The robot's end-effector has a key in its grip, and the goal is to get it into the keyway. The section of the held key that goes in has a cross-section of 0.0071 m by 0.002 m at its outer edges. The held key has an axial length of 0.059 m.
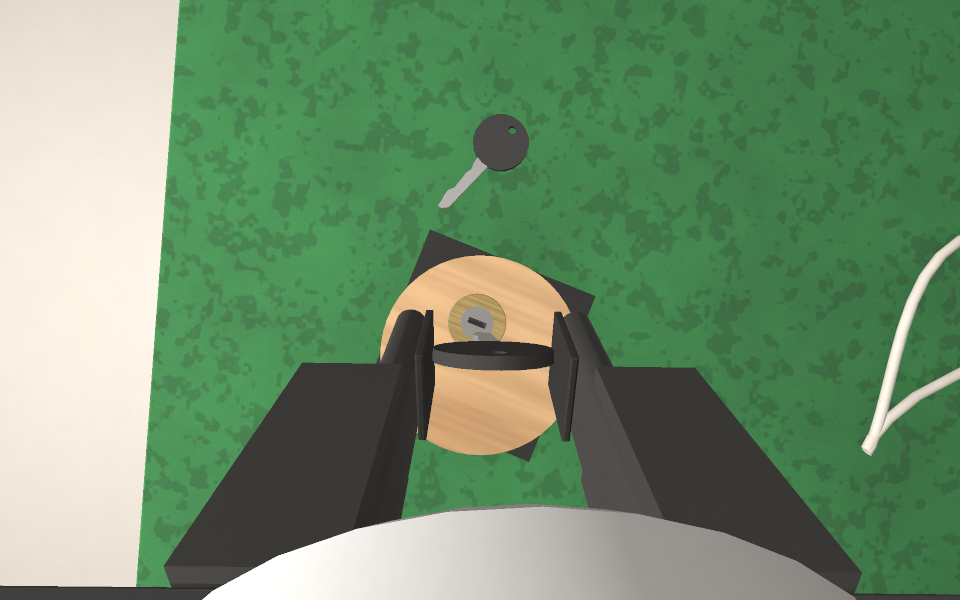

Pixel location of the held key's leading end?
(479, 335)
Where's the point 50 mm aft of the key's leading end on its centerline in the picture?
(495, 357)
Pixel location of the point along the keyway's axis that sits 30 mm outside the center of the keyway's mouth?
(477, 327)
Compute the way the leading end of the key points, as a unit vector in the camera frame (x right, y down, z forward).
[-0.07, -0.02, 1.00]
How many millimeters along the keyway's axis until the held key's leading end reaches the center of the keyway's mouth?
Hard to tell when looking along the axis: about 16 to 35 mm. A look from the side would settle it.
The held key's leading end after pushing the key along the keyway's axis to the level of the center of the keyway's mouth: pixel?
(478, 329)
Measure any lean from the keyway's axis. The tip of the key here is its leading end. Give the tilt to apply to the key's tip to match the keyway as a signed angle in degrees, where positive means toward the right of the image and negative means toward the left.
+4°
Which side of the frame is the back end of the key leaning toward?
Right
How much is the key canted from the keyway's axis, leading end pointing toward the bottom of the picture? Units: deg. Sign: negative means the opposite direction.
-1
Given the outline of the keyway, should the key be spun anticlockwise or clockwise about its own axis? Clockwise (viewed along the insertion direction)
clockwise
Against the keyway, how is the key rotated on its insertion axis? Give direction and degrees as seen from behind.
Anticlockwise 21°
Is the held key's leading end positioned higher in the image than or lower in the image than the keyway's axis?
lower
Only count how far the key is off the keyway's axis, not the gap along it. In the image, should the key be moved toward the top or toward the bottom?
Top
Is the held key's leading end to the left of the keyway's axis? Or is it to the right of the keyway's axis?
right
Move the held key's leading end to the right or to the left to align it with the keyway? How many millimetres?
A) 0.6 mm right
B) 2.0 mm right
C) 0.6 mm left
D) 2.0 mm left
C
